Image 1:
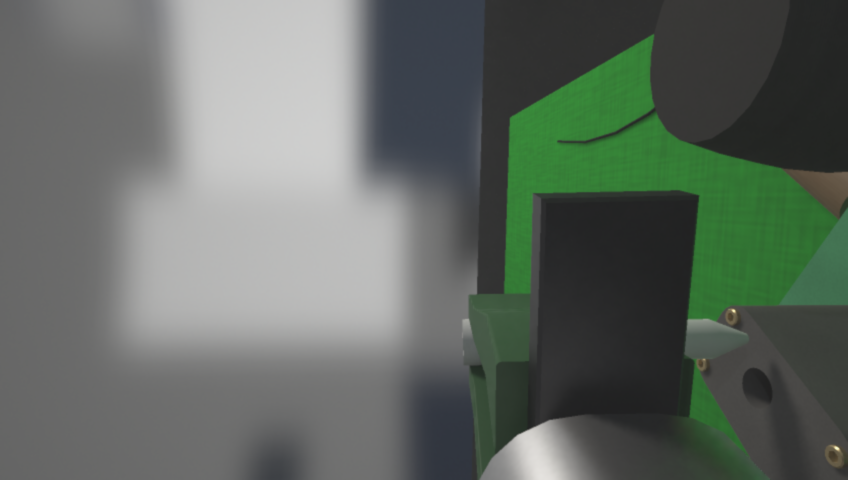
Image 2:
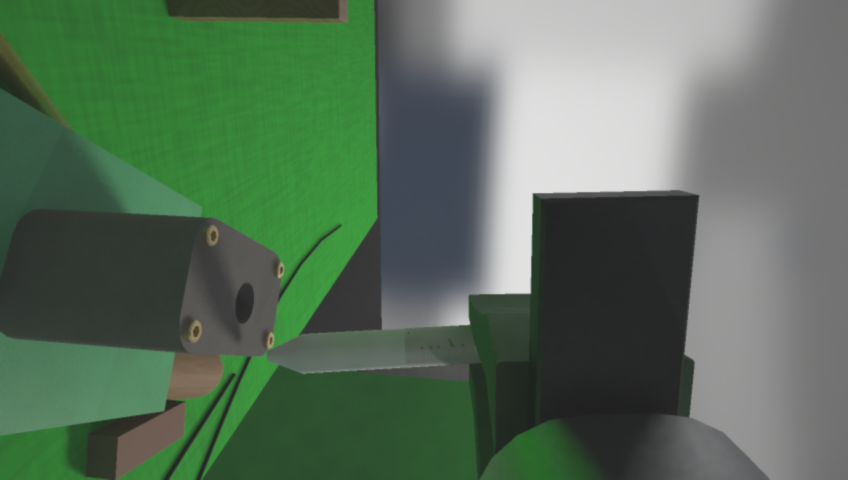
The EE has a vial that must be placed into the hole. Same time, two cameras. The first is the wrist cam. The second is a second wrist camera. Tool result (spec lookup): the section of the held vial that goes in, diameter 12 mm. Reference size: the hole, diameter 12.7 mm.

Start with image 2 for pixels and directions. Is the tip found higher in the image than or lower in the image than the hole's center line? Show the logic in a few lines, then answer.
Tip at (267, 355), hole at (245, 302)
Gap along the axis ≈ 6.6 mm
Pushed straight in, it lands at (247, 353)
Its miss has a component of 50.8 px down in the image
Scale that way ≈ 3.29 px/mm
Offset = 50.8 / 3.29 = 15.4 mm
Answer: lower

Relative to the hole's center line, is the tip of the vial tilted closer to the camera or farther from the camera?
closer

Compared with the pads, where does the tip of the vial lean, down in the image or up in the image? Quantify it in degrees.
down, 1°

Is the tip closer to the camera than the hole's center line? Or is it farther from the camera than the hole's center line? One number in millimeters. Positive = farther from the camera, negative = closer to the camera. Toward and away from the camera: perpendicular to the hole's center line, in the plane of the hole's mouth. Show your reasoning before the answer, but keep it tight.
Image 2: tip at (267, 355), hole at (245, 302)
Image 1: tip at (746, 338), hole at (756, 388)
Let g be the gap along the axis, d the offset away from image 2's camera, and s the offset downward in image 2
s ≈ 15.4 mm
In image 2 it looks 8.5 mm out along the axis: 0.91 g + 0.42 d - 0.02 s = 8.5
In image 1 it looks -14.8 mm across the axis (down is positive): -0.8 d - 0.6 s = -14.8
Solving: g = 6.5 mm, d = 7.0 mm
Answer: 7.0

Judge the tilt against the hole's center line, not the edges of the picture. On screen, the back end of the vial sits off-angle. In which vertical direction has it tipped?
Up

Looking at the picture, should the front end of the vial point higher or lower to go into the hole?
higher
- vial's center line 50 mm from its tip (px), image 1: (580, 340)
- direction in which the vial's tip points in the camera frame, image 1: [1.00, -0.03, -0.07]
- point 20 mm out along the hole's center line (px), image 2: (308, 307)
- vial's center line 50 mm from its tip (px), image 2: (427, 346)
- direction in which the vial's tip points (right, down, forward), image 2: [-1.00, 0.05, -0.04]
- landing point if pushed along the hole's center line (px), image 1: (765, 338)
